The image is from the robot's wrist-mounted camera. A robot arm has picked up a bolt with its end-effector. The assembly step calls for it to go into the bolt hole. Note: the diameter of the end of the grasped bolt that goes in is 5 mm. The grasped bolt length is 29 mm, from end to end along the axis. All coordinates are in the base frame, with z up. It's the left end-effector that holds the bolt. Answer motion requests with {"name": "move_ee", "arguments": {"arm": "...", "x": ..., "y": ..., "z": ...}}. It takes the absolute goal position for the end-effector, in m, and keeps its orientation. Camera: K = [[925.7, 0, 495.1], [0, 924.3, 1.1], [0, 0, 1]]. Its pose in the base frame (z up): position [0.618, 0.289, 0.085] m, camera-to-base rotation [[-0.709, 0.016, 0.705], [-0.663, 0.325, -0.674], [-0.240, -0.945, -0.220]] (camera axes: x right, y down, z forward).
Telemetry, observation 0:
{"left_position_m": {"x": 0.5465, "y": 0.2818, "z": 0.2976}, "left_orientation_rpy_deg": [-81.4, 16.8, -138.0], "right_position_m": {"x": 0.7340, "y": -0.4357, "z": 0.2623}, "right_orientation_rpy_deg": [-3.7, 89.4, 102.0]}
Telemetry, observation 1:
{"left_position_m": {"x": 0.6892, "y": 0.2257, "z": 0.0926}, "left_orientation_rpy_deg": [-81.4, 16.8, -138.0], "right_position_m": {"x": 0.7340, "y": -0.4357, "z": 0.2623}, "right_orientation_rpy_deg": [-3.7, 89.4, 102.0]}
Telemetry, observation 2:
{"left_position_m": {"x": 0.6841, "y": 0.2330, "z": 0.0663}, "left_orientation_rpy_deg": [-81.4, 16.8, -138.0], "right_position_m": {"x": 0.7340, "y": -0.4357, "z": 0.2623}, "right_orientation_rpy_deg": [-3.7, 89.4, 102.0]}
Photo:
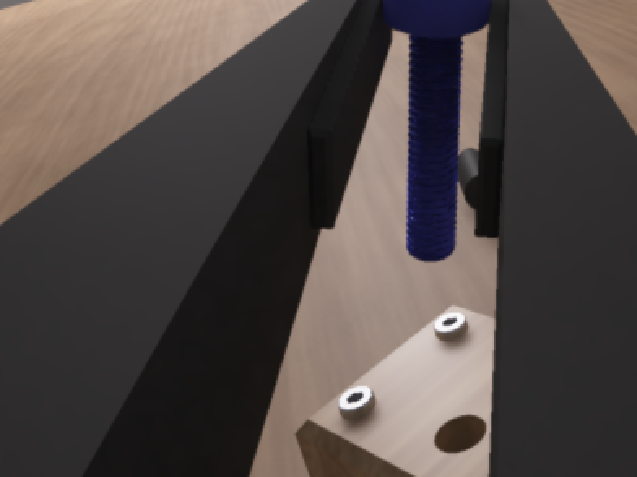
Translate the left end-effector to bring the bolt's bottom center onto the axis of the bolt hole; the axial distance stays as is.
{"name": "move_ee", "arguments": {"arm": "left", "x": 0.6846, "y": 0.2355, "z": 0.0663}}
